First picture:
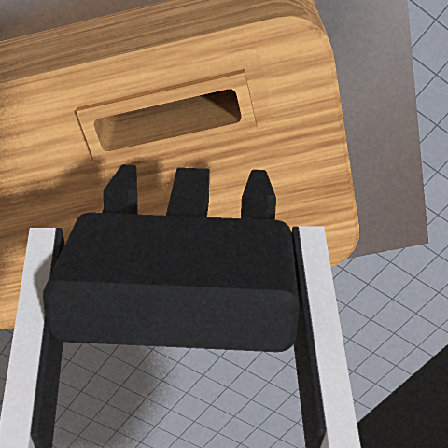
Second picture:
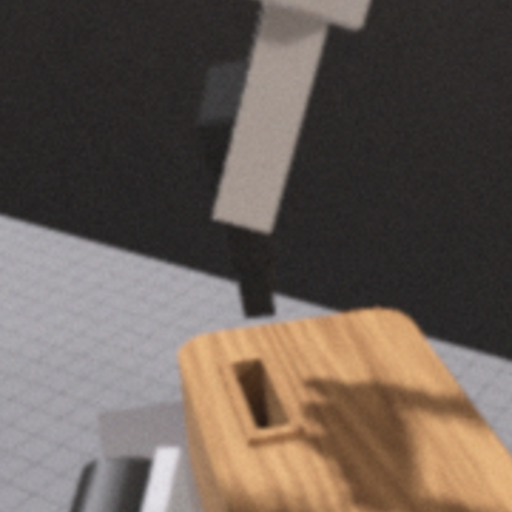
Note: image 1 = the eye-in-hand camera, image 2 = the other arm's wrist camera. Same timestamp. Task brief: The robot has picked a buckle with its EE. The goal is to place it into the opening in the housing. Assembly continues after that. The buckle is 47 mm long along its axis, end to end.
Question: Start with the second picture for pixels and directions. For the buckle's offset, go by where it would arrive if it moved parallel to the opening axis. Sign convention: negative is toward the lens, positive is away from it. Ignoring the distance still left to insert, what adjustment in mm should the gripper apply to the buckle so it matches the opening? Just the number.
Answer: -6.1
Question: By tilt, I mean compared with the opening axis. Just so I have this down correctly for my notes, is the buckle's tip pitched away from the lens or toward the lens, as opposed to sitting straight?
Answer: Away
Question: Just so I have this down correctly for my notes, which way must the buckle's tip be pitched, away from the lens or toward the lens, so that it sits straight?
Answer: Toward
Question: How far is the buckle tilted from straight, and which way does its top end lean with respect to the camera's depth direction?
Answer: 2 degrees, top end toward the camera
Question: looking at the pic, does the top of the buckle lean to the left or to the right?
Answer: left
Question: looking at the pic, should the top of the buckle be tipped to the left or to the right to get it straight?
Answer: right
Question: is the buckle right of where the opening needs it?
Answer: yes
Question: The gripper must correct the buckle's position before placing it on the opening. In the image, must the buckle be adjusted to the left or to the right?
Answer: To the left
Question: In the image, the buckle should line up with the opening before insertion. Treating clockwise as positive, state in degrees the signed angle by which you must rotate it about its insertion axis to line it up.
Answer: -15°
